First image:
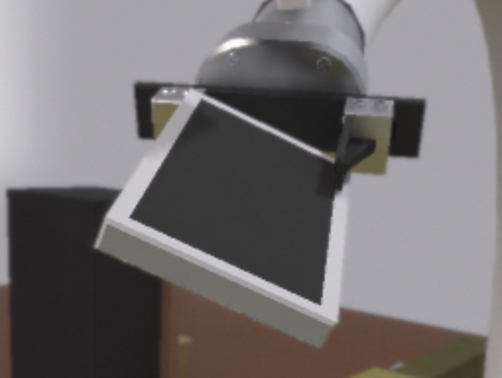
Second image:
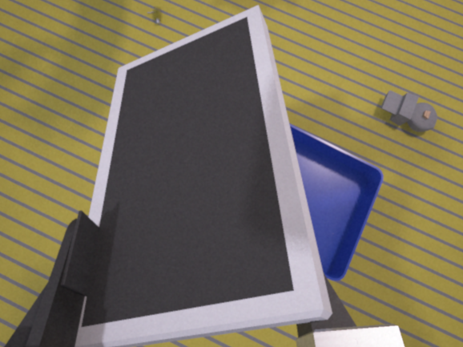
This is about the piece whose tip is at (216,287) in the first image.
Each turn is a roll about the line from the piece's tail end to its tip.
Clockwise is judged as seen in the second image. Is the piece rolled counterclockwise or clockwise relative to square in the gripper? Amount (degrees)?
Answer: 23.6° counterclockwise

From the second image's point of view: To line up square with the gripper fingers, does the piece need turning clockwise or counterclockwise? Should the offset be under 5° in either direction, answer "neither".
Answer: clockwise
